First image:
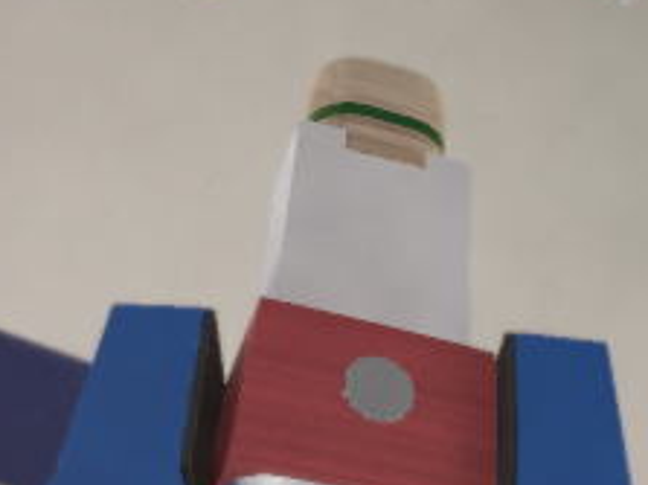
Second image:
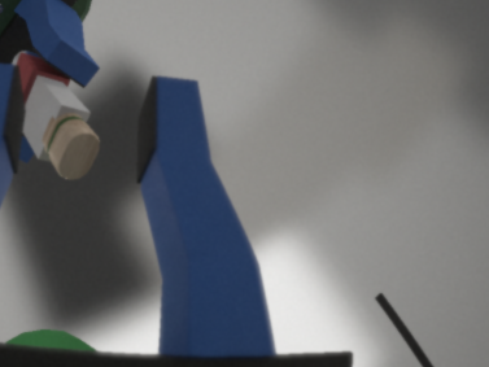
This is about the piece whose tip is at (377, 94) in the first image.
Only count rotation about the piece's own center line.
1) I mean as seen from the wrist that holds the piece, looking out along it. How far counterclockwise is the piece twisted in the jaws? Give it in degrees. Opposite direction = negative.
-15
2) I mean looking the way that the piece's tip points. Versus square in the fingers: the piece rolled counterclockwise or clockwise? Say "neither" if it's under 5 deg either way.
clockwise
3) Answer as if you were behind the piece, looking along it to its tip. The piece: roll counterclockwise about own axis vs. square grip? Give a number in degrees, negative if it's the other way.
-15
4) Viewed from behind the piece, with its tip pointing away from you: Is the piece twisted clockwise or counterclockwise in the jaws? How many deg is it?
15 deg clockwise
